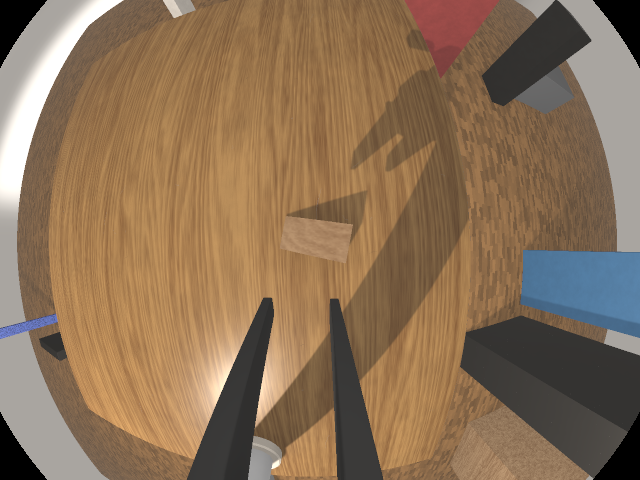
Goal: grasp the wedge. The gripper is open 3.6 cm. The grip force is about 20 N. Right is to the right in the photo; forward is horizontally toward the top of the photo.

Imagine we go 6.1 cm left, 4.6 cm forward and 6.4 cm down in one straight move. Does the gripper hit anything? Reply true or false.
false
